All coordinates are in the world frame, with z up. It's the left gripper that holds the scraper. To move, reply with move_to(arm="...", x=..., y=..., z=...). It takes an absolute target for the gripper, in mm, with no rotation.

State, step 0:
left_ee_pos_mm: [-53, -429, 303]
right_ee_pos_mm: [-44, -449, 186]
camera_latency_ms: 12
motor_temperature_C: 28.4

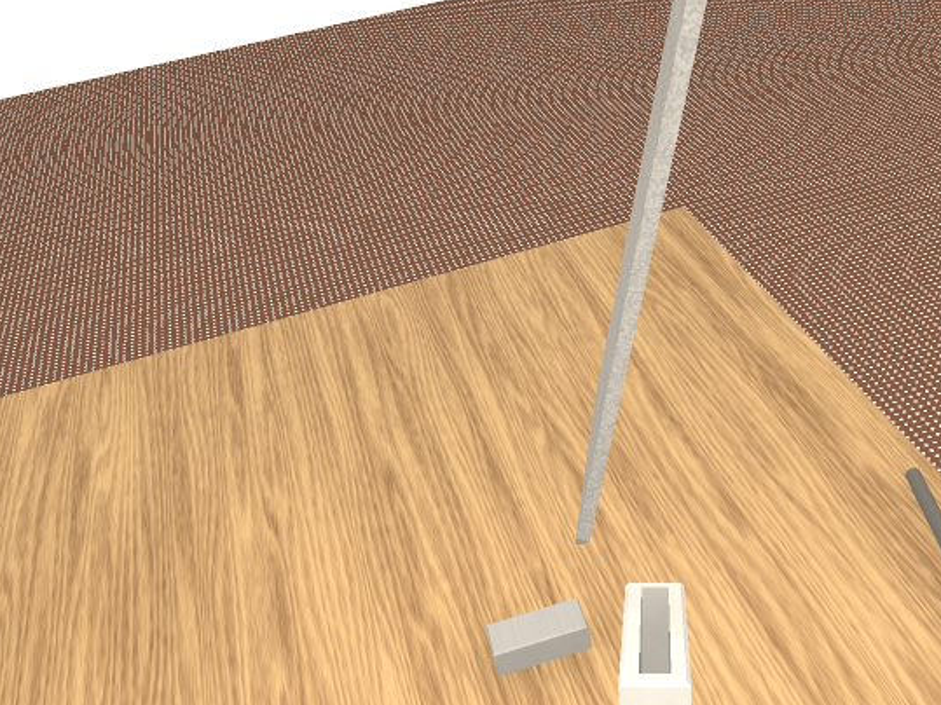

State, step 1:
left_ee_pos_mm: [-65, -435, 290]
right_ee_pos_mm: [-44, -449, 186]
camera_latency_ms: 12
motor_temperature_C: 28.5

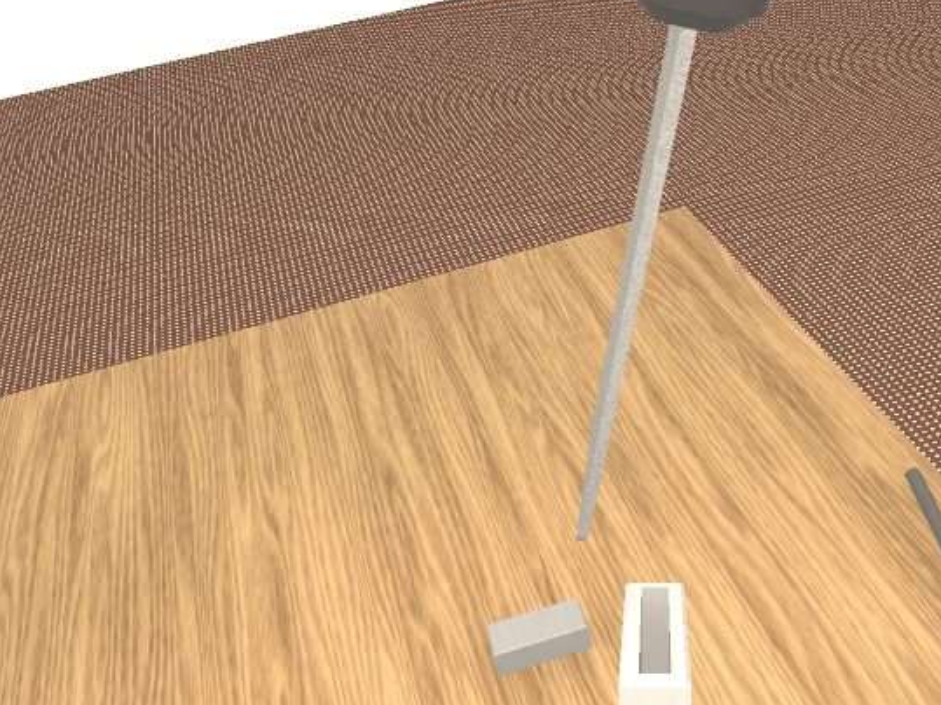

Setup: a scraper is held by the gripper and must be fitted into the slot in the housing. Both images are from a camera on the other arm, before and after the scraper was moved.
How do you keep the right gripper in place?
move_to(arm="right", x=-44, y=-449, z=186)
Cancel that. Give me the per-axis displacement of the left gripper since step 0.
[-12, -6, -13]
